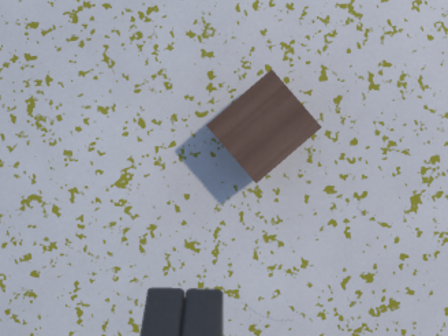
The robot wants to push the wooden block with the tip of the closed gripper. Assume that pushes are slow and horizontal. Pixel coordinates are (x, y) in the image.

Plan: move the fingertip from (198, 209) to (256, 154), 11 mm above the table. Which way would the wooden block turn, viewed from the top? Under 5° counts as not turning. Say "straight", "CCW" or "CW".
CCW
